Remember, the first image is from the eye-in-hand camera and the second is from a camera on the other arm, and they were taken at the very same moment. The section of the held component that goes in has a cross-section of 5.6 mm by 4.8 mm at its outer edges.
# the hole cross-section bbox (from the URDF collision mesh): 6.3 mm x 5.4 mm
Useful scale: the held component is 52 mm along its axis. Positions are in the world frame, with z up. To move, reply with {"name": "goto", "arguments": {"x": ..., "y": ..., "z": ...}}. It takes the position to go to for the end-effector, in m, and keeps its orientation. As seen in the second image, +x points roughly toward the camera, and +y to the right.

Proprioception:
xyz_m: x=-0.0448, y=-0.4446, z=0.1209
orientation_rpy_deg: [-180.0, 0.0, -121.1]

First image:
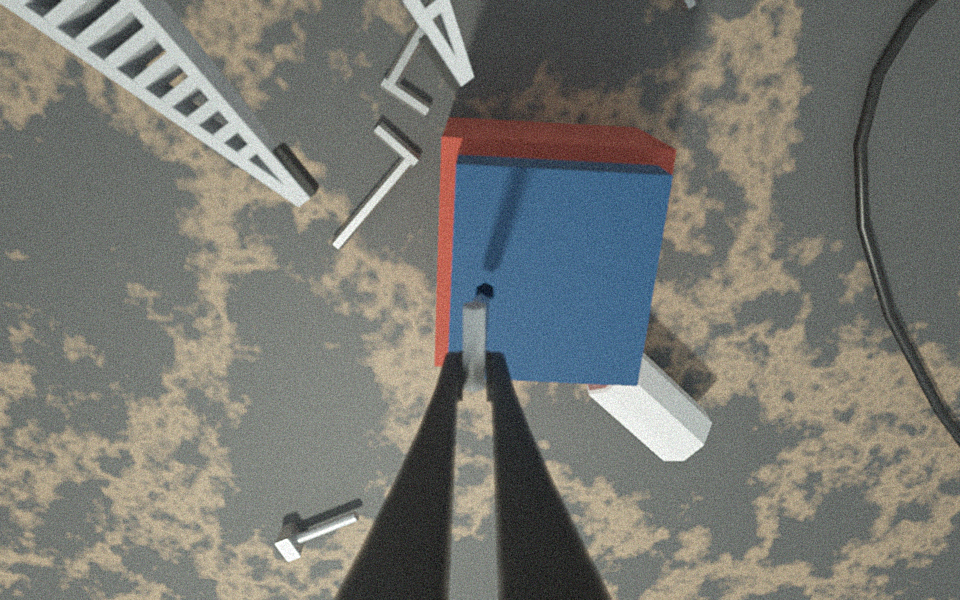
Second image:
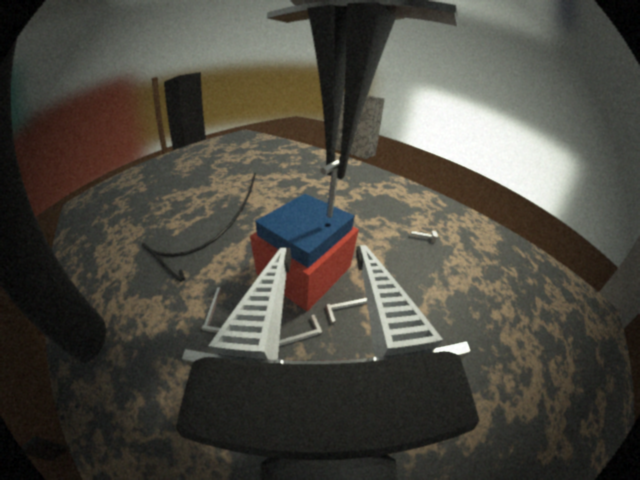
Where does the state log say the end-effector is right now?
x=-0.0448, y=-0.4446, z=0.1209

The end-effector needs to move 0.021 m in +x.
{"name": "goto", "arguments": {"x": -0.0238, "y": -0.4446, "z": 0.1209}}
